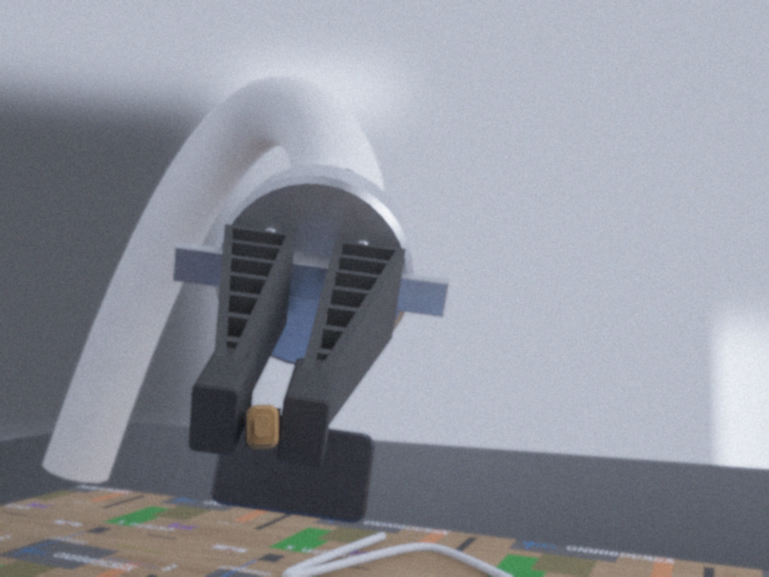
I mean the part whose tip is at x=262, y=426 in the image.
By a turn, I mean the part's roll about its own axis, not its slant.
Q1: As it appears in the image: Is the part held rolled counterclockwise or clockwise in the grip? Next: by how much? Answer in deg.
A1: counterclockwise, 9°

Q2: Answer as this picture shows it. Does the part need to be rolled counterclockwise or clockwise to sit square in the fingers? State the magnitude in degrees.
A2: clockwise, 9°
